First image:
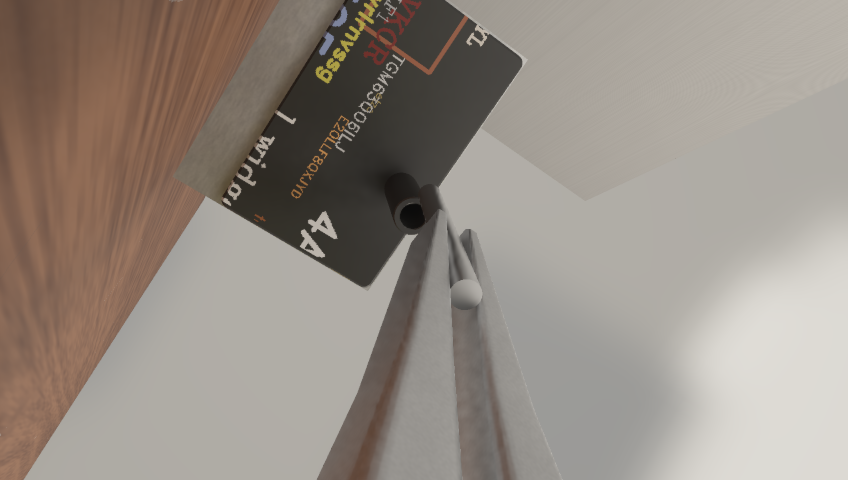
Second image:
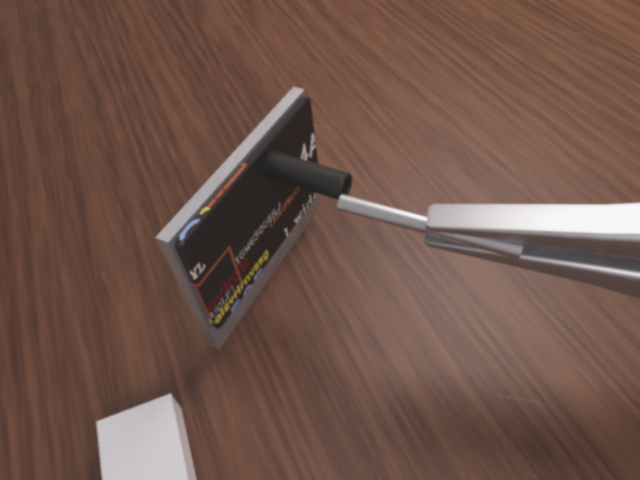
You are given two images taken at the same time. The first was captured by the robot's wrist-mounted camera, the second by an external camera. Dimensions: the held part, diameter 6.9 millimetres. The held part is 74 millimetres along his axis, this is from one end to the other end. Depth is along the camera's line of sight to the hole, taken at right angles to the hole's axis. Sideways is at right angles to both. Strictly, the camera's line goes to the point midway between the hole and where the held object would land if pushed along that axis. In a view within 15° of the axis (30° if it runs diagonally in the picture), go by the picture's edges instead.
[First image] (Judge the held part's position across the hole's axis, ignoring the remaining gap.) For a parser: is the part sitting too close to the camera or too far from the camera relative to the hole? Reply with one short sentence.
It is too close to the camera.
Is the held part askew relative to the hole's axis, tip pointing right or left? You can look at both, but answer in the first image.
Right
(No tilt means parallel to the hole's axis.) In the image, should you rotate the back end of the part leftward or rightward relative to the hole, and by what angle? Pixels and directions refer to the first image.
Rightward, 3°
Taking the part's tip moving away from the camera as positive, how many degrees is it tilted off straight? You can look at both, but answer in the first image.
-2°
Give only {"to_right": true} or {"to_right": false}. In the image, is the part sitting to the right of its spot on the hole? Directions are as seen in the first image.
{"to_right": true}
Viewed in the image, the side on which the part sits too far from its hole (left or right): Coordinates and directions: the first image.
Right
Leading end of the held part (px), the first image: [429, 194]
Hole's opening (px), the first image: [413, 216]
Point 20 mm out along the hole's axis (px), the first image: [421, 234]
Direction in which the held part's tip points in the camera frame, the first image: [-0.09, -0.34, 0.94]
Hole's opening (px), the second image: [346, 187]
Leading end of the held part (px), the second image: [340, 202]
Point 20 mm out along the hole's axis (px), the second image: [389, 200]
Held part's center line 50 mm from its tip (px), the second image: [459, 233]
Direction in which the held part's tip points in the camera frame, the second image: [-0.91, -0.27, 0.32]
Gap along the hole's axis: 2 mm
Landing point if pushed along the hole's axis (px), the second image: [337, 200]
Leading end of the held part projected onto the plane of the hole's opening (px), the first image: [428, 193]
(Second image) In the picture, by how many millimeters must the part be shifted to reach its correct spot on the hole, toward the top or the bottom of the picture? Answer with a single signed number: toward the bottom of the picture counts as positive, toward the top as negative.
-7 mm
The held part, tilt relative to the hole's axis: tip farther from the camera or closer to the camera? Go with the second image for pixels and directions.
Closer
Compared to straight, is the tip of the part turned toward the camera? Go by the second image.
Yes
